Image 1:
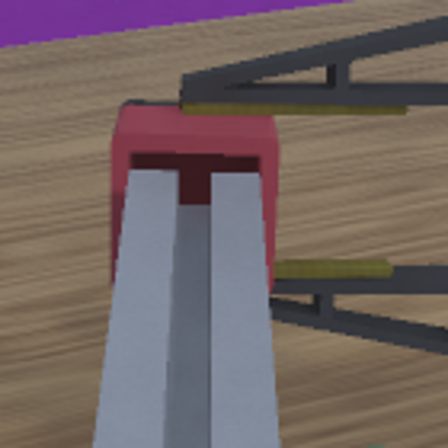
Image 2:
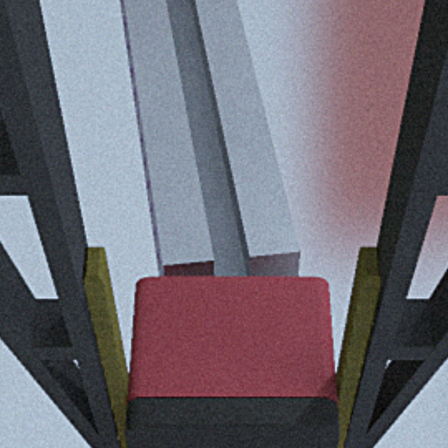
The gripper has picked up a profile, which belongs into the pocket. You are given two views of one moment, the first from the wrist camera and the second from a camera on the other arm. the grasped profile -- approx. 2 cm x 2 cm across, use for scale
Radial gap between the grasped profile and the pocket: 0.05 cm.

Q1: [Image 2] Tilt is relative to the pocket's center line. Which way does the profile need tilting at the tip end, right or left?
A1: Left
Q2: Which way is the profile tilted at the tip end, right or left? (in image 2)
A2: Right
